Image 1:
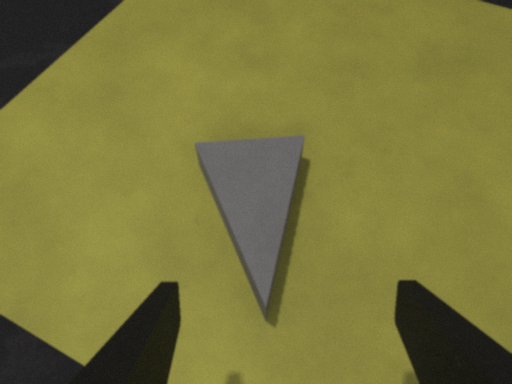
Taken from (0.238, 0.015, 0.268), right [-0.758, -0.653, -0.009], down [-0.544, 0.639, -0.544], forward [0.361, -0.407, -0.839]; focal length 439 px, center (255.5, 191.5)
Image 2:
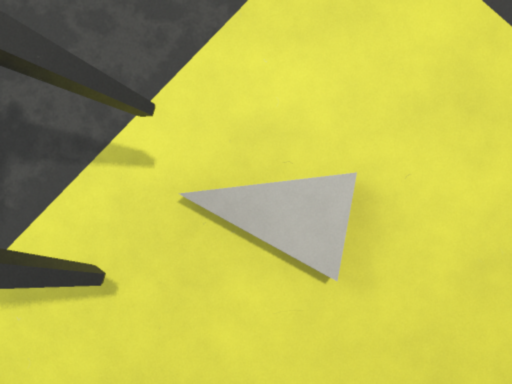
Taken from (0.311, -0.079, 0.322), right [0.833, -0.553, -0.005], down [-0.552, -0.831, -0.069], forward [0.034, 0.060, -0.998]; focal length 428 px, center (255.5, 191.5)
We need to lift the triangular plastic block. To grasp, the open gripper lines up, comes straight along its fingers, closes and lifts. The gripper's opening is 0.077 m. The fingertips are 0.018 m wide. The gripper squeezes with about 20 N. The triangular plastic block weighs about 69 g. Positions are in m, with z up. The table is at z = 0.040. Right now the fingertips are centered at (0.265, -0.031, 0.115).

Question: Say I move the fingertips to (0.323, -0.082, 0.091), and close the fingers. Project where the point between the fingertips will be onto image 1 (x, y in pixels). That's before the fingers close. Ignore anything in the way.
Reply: (257, 166)

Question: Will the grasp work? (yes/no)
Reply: no

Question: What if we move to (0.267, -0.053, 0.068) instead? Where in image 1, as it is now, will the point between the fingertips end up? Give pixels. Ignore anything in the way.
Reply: (307, 297)

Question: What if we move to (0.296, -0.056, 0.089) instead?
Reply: (264, 236)

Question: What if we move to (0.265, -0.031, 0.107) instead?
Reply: (286, 308)

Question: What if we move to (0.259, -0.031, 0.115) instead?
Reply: (301, 311)

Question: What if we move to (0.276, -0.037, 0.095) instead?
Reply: (271, 289)

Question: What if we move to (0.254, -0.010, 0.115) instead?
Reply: (272, 368)
